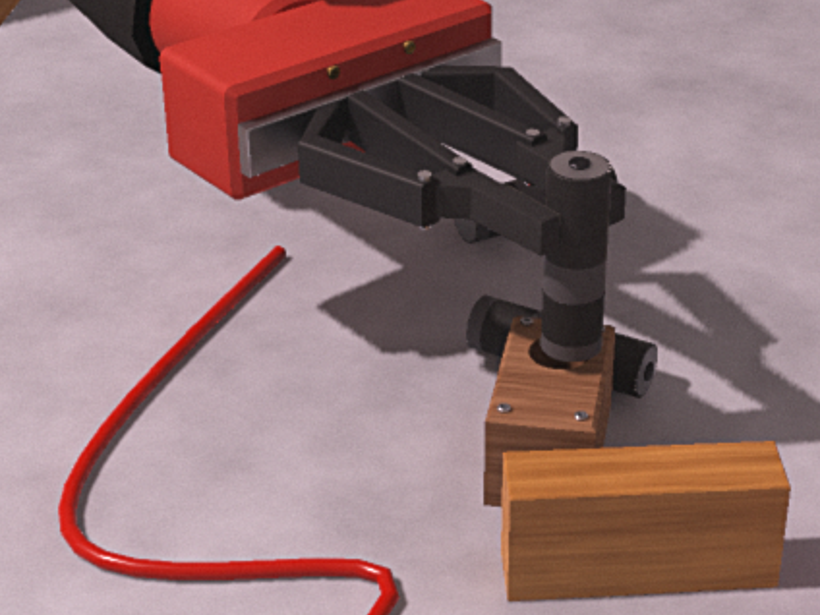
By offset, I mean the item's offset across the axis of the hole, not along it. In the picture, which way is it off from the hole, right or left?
right

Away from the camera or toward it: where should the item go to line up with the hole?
Away from it

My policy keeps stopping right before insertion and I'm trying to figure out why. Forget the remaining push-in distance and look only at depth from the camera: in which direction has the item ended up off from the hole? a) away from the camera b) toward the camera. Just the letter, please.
b
